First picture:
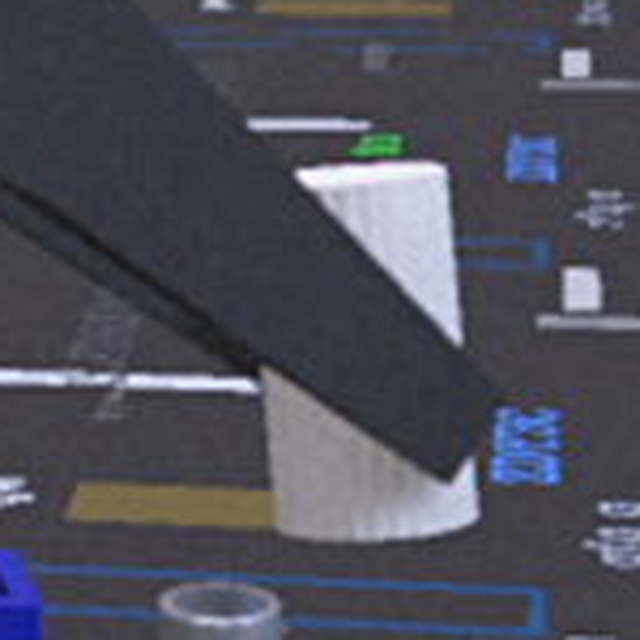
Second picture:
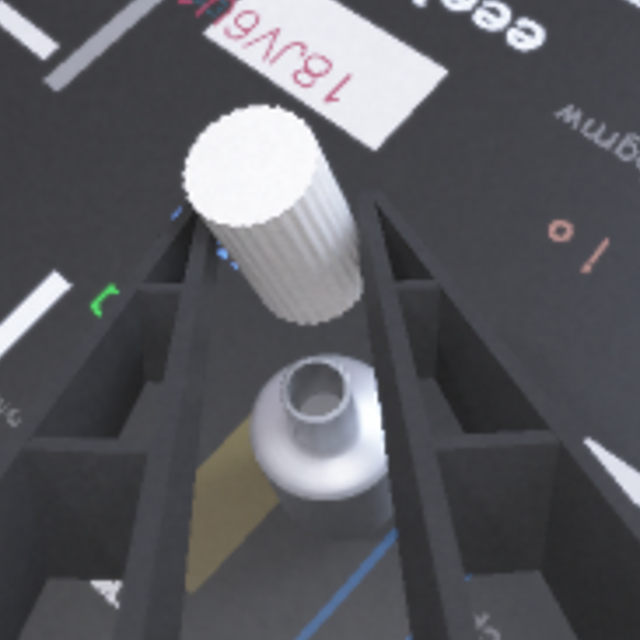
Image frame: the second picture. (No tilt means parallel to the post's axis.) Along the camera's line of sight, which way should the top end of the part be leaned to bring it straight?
Toward the camera
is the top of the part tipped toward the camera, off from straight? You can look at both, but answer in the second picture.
no
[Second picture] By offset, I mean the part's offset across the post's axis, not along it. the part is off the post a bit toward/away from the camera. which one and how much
away, 16.2 mm
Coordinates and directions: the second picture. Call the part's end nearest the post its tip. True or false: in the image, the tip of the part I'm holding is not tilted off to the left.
True
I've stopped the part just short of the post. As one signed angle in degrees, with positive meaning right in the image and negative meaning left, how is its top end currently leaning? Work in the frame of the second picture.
-9°
